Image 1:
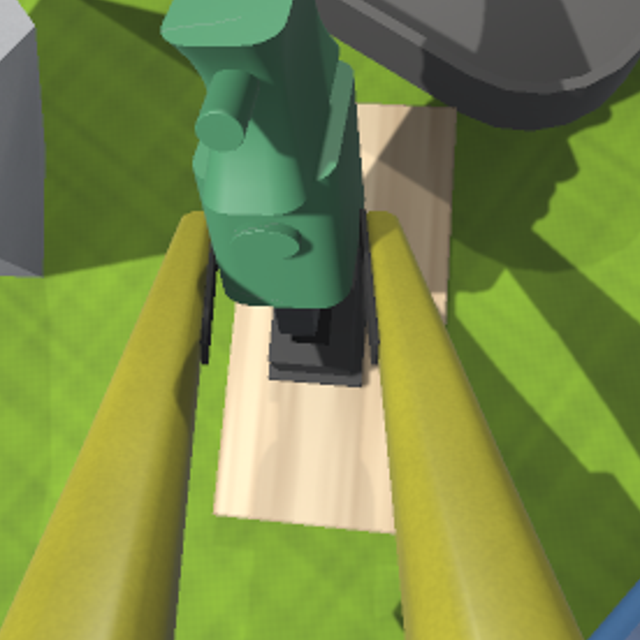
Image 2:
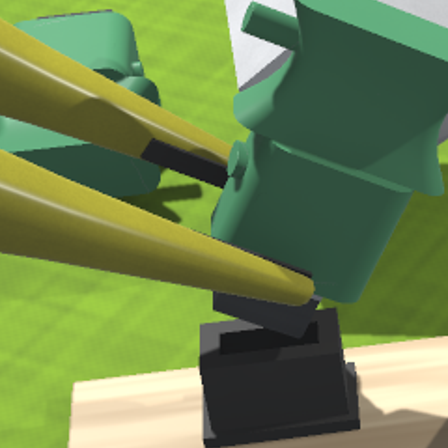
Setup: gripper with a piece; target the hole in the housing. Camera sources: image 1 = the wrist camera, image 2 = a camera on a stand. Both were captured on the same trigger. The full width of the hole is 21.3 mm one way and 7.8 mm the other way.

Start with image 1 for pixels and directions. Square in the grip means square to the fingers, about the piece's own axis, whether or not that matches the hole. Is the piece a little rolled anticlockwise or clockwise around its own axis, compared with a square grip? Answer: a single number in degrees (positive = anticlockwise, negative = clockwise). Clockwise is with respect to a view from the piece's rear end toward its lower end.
-9
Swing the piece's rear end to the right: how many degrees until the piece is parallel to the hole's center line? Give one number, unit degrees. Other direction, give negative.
+2
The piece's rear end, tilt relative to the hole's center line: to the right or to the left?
left
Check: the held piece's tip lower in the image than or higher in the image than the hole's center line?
lower
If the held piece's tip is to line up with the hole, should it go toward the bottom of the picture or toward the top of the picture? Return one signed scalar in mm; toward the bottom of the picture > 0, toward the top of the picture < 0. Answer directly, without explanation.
-1.9
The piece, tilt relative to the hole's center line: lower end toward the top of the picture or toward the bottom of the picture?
down
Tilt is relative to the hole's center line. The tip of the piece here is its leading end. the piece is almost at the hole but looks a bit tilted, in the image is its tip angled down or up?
its tip is angled down.
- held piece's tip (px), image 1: (305, 296)
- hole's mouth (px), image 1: (314, 291)
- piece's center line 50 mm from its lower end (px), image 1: (272, 93)
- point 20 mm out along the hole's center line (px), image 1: (305, 272)
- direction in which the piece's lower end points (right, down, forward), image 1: [0.12, 0.72, 0.69]
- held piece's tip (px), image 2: (255, 316)
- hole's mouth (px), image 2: (268, 338)
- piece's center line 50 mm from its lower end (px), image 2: (348, 126)
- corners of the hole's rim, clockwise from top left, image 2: (219, 333), (317, 321), (318, 342), (219, 355)
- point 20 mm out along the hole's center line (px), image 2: (255, 264)
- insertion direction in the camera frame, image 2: [0.04, 0.79, 0.61]
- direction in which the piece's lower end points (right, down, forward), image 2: [-0.46, 0.79, 0.41]
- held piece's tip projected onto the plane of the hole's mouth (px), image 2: (259, 336)
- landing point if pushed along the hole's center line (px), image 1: (308, 301)
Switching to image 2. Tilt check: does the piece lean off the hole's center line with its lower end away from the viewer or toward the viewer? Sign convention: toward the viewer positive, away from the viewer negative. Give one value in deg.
+2
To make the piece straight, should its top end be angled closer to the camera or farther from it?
It should be angled closer to the camera.
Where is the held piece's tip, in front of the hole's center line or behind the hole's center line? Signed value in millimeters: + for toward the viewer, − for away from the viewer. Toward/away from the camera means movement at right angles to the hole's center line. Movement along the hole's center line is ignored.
-1.3
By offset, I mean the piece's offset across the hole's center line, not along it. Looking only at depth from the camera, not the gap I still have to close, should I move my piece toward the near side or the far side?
Toward the near side.
